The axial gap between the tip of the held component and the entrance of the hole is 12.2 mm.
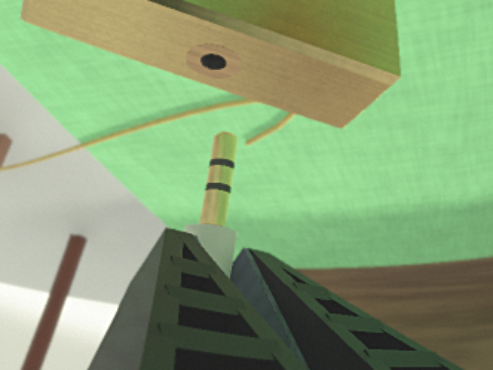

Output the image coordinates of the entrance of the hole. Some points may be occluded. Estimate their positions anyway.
(213,61)
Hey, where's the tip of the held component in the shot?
(226,134)
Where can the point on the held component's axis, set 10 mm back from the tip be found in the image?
(216,202)
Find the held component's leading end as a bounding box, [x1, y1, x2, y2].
[217, 131, 234, 138]
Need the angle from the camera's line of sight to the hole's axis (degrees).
54
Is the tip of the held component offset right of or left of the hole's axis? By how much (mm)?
3.8 mm right
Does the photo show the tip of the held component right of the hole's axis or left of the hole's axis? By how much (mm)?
3.8 mm right
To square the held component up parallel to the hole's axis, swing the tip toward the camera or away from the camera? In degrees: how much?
7 deg away
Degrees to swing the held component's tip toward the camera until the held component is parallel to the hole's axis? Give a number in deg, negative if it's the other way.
-7
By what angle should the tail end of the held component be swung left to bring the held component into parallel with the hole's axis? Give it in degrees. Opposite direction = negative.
+3
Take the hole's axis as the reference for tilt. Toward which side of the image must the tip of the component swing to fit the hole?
Right
